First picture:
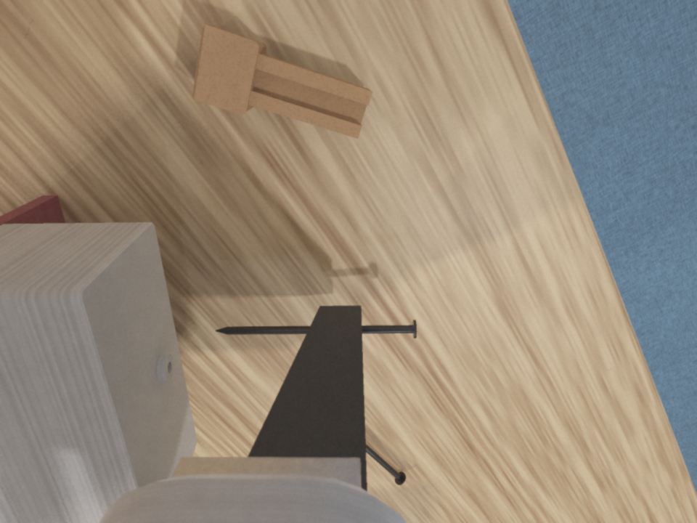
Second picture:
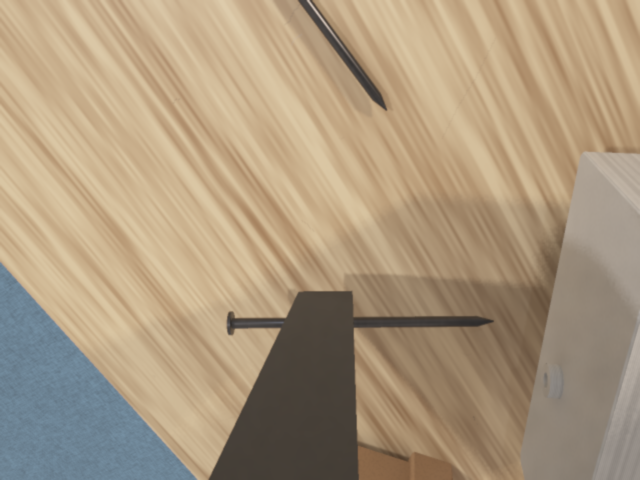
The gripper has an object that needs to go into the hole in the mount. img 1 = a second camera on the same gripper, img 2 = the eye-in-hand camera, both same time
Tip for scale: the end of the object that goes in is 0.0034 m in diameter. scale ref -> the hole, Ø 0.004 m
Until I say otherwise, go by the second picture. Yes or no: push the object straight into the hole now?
No. Swing the object's rear end 5 degrees up in the image and 3 degrees away from the camera, pivoting on its tip. Shift the object 15.0 mm down in the image and 18.5 mm towards the camera. Then slide it straight in.
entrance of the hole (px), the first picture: x=169, y=367
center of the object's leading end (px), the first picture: x=215, y=330
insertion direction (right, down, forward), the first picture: [-1.00, 0.02, -0.05]
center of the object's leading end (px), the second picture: x=494, y=321
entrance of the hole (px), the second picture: x=545, y=380
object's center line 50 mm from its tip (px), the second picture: x=327, y=322
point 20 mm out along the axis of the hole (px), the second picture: x=467, y=373
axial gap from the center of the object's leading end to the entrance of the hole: 10.2 mm
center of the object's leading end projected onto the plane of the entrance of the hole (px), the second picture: x=529, y=323
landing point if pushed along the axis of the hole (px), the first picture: x=189, y=331
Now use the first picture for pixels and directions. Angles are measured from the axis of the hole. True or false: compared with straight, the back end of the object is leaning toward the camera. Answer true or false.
true
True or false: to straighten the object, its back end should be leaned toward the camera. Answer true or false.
false
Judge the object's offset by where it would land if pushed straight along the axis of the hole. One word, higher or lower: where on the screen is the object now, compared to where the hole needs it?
higher
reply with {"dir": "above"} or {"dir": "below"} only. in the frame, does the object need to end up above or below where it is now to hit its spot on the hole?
{"dir": "below"}
